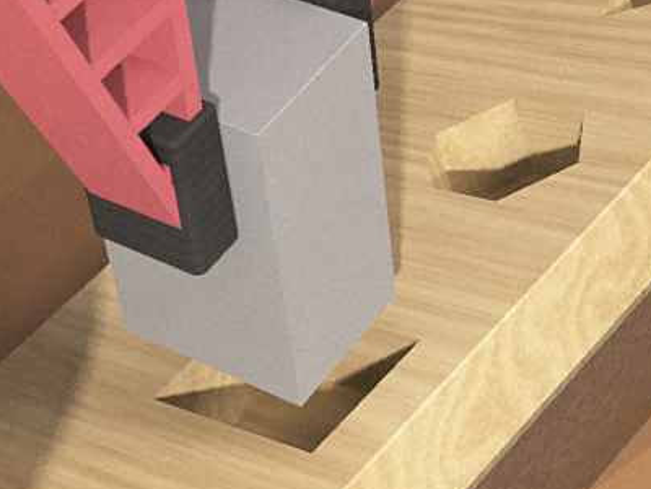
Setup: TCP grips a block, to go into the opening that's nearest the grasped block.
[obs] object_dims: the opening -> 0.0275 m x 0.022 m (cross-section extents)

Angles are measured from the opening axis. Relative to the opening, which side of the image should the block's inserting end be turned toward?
Right

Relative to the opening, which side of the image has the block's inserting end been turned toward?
Left

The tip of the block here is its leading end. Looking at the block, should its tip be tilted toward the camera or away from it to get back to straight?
toward

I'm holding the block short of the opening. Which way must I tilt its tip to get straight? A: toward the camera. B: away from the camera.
A

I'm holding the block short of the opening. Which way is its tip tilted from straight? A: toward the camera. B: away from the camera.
B

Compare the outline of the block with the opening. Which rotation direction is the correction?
Clockwise
